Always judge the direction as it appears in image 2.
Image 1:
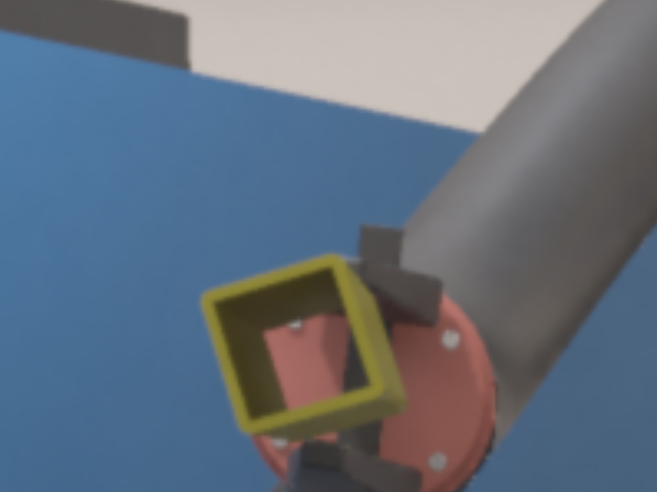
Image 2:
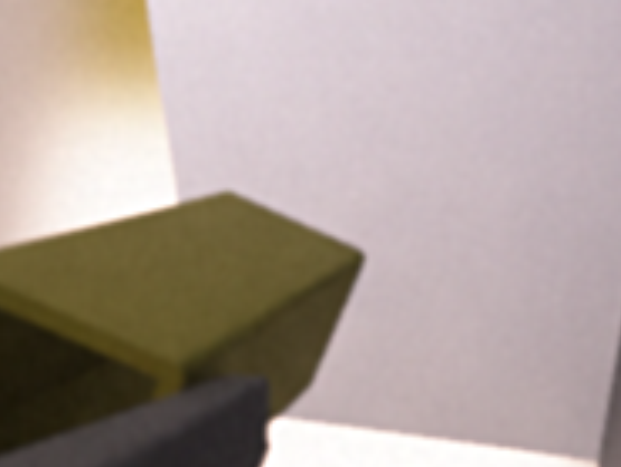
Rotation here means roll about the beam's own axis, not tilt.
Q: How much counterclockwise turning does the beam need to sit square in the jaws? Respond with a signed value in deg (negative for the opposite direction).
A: +24
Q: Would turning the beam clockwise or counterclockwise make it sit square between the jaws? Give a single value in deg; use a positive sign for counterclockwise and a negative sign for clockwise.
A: +24
